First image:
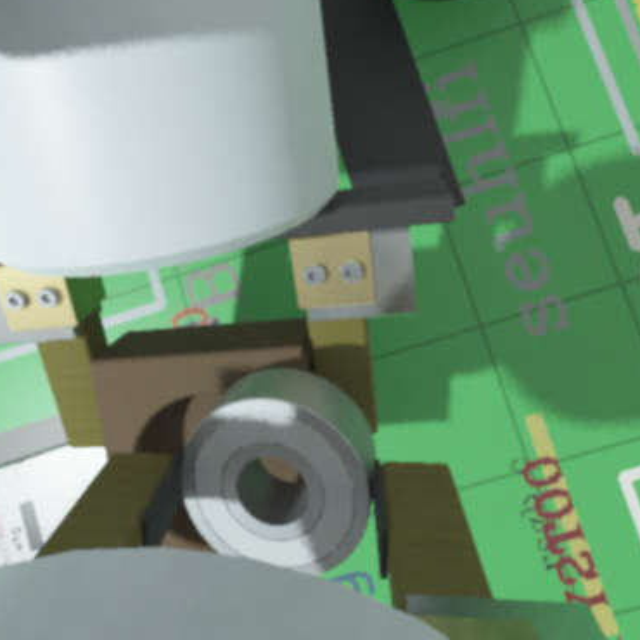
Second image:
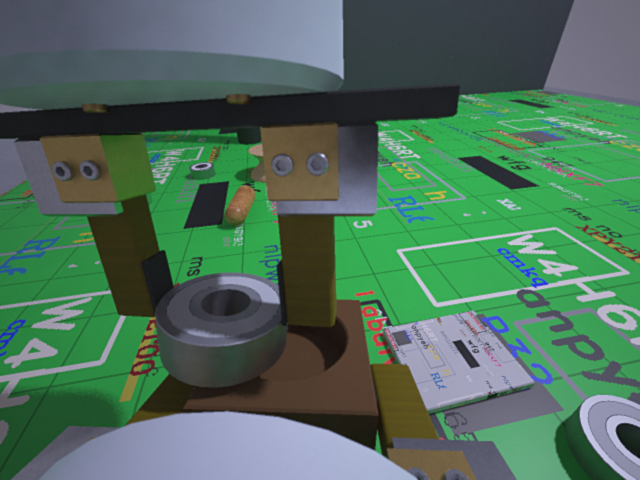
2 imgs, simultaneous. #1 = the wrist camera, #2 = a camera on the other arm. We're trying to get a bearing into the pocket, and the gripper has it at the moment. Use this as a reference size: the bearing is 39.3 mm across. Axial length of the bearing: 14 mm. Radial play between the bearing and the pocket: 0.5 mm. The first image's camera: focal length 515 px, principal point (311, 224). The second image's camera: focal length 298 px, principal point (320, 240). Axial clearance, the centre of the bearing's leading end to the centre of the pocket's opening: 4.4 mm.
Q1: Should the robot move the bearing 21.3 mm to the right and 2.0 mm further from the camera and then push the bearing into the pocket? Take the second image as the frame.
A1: Not yet. Tilt the bearing's back end 5.6 degrees to the left and 2.4 degrees further from the camera, pivoting on its leading end. Then make that move, and slide it straight in.
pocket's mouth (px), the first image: (214, 474)
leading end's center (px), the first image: (289, 451)
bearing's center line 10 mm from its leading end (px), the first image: (277, 478)
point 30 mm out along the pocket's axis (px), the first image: (167, 576)
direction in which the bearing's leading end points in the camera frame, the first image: [0.20, -0.14, 0.97]
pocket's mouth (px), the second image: (290, 335)
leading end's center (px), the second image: (226, 338)
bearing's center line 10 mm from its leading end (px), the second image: (226, 312)
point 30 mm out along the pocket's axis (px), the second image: (286, 258)
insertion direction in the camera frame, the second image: [0.00, 0.94, 0.35]
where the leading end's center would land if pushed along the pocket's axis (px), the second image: (228, 348)
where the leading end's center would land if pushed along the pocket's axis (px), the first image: (291, 440)
